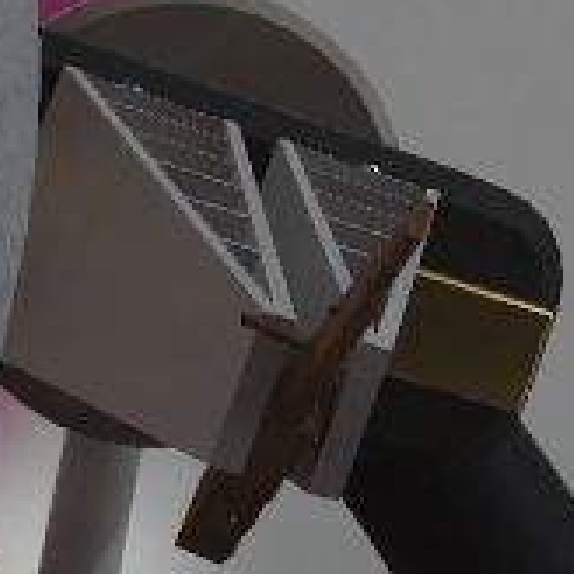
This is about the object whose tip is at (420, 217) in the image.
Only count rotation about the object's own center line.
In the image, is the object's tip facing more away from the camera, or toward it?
Toward

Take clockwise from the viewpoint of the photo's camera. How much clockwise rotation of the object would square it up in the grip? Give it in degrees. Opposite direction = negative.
-9

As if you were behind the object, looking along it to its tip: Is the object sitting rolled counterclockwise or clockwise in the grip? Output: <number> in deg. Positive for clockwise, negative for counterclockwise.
-9

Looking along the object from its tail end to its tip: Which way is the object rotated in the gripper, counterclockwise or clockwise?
Counterclockwise
